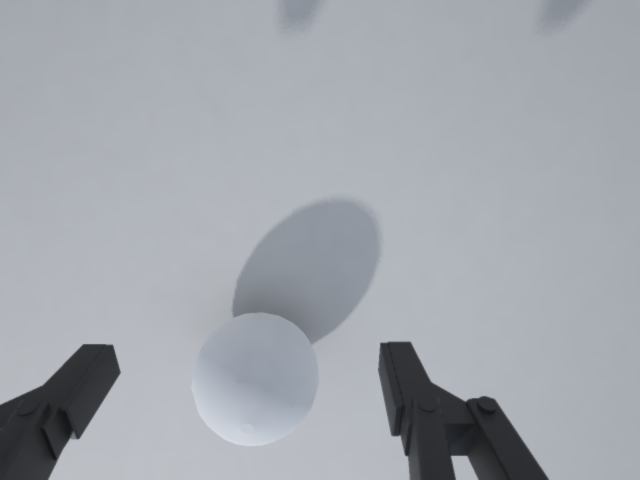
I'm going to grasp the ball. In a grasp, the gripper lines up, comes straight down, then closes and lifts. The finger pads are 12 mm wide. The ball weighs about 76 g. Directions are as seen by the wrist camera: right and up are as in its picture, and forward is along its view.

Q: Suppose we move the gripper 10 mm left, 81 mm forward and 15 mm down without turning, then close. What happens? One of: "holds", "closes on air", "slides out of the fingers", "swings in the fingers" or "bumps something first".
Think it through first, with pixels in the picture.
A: Open fingertips: (177, 340) and (336, 338)
Their height above the table: 16 mm
Way in: clear.
The fingers overlap it by 46 mm from their tips.
Width at the pads: 60 mm
Once gripped, the pads press on it about 10° from head-on.
Weight: about 76 g
Center of mass: (257, 375), 11 mm horizontally from the middle of where it's gripped
The pads can hold that.
Answer: holds

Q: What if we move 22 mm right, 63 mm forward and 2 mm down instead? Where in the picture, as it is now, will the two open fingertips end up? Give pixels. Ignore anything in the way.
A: (230, 324) and (404, 322)

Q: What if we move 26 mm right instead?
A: (198, 358) and (458, 356)

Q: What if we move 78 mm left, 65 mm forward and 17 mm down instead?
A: (26, 352) and (199, 350)

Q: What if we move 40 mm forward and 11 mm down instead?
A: (166, 355) and (364, 354)

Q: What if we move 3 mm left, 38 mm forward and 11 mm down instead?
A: (156, 357) and (357, 355)
